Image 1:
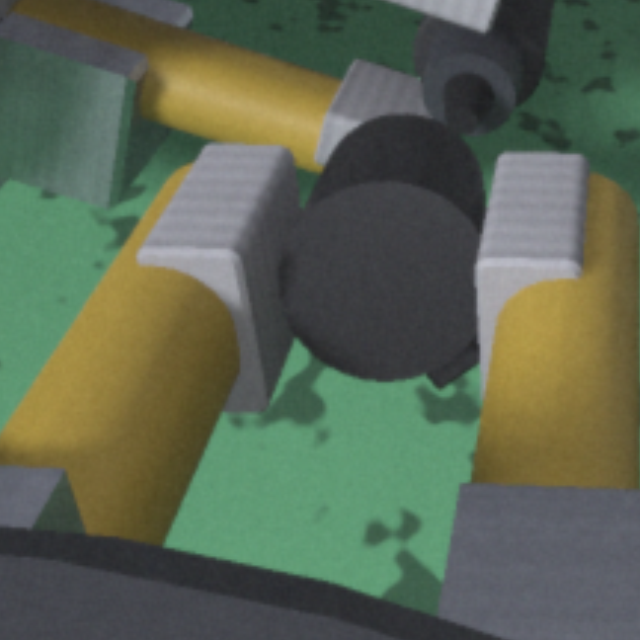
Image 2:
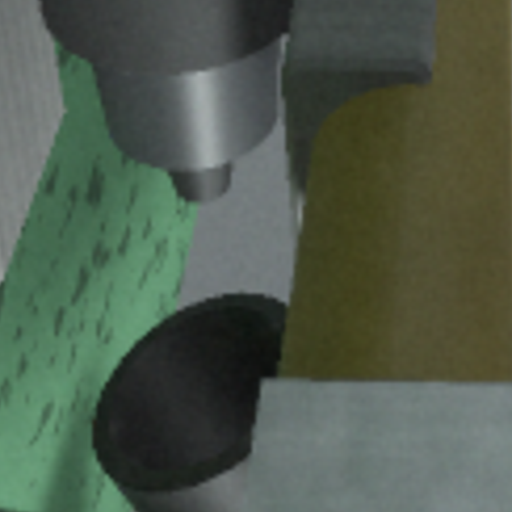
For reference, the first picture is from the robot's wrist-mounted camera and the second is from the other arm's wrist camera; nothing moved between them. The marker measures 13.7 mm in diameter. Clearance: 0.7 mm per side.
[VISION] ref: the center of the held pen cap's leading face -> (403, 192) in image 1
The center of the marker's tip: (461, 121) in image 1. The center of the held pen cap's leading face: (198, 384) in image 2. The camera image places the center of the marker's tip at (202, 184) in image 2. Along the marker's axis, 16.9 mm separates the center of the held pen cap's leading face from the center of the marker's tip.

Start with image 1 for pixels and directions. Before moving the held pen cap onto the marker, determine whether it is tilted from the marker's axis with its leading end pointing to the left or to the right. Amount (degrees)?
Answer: 2° left

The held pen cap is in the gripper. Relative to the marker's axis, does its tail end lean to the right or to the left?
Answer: Right

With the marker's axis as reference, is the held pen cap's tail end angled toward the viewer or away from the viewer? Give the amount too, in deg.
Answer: 20° toward

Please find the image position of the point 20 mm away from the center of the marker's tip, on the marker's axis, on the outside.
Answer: (438, 210)

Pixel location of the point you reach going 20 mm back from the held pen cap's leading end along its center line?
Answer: (393, 245)

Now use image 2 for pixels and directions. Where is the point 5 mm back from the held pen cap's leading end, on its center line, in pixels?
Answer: (225, 423)

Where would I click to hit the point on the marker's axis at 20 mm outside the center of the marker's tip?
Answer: (224, 369)

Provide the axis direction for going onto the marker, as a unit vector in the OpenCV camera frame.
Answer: [-0.01, -0.85, -0.53]

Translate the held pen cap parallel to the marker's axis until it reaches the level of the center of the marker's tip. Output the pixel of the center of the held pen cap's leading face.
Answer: (176, 224)

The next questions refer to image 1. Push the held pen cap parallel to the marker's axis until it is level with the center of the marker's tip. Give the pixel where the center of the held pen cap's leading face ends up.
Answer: (427, 119)
